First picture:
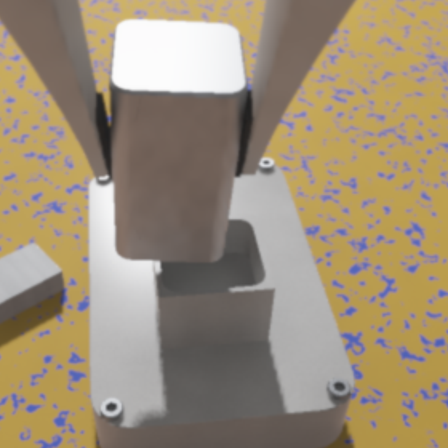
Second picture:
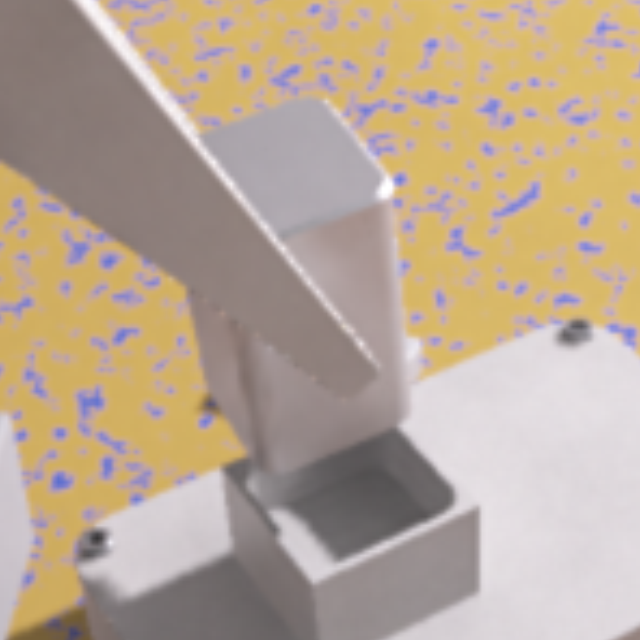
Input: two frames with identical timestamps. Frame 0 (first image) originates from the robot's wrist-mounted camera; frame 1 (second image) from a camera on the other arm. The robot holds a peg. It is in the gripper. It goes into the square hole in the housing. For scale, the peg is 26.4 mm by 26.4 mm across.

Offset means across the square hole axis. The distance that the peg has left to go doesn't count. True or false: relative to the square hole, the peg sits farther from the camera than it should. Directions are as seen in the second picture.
True
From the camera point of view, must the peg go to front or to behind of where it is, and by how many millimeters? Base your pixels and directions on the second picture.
To front, 9.0 mm
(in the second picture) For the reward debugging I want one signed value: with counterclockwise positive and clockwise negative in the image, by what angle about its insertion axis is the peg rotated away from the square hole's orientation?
-4.9°
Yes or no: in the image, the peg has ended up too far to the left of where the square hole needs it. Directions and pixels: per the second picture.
Yes
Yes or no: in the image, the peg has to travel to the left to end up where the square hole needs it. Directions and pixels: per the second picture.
No
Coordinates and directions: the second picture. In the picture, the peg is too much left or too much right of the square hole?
Too much left
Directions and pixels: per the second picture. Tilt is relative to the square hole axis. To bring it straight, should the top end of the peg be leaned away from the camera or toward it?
Lean it 5.0 degrees away from the camera.
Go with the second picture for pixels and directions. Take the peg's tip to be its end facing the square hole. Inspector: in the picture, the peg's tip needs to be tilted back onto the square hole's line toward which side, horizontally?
Left
